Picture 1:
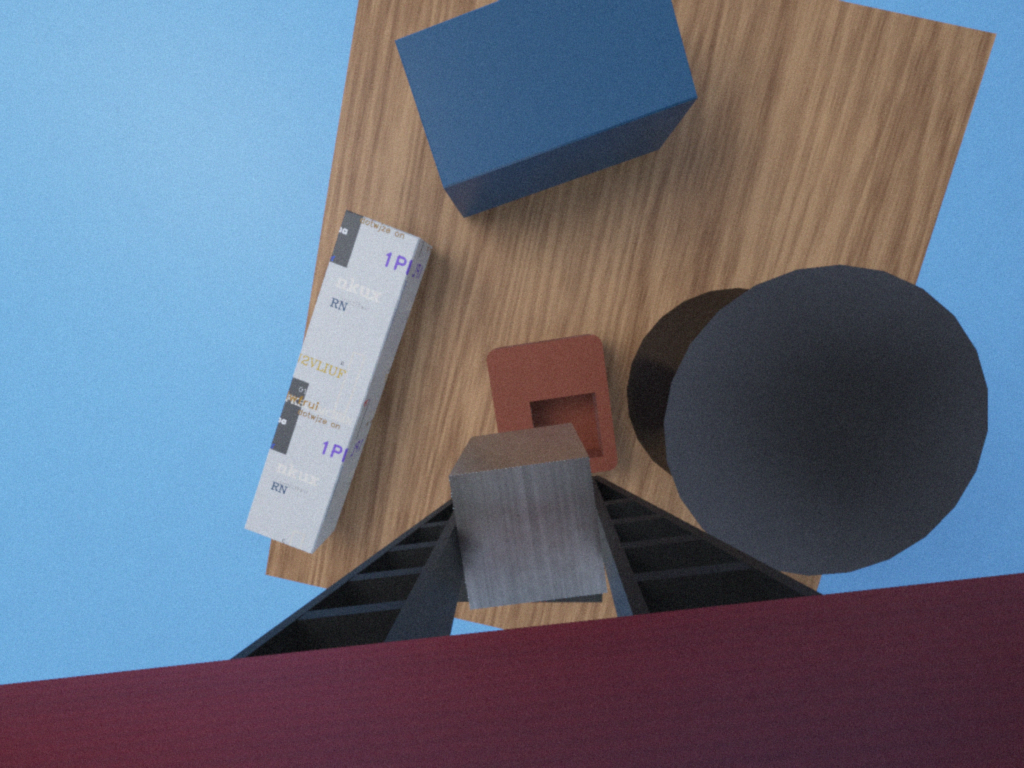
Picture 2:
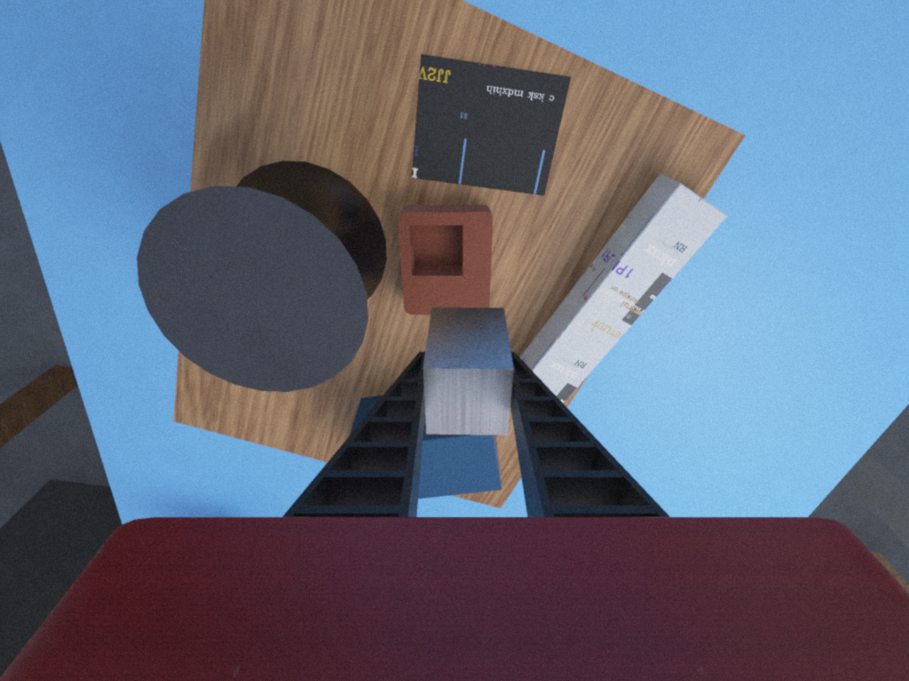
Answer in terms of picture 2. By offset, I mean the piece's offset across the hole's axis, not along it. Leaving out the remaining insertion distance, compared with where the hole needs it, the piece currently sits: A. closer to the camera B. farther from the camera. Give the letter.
B
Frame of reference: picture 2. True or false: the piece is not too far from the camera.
False
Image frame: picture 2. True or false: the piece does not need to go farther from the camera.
True
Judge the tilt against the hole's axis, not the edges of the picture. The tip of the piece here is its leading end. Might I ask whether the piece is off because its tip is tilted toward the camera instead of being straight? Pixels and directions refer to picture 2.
Yes
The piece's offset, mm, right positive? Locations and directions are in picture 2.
16.1 mm
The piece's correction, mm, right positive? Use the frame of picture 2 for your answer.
-16.1 mm
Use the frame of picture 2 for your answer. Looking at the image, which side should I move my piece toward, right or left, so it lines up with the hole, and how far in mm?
Left, 16.1 mm
